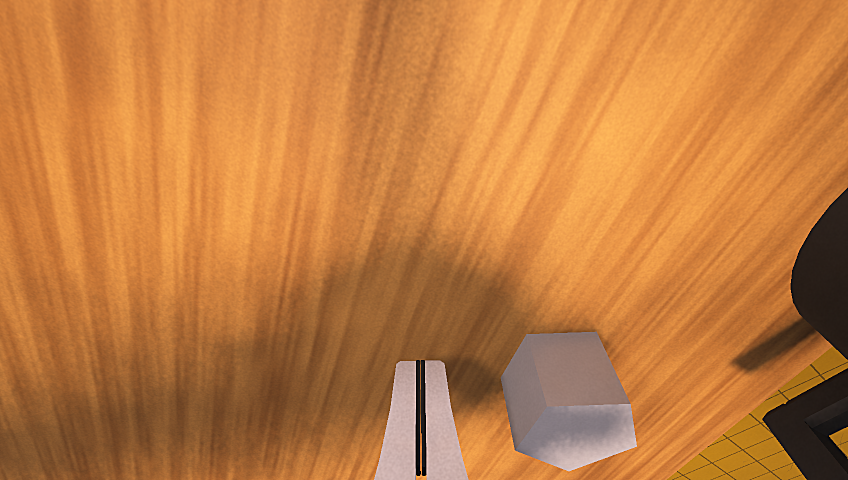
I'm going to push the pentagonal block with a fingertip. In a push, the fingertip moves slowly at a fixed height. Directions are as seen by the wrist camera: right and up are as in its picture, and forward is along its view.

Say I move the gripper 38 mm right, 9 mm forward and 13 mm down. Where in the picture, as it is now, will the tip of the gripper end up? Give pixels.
[537, 396]

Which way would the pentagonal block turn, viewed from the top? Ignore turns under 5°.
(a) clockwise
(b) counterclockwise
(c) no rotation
b
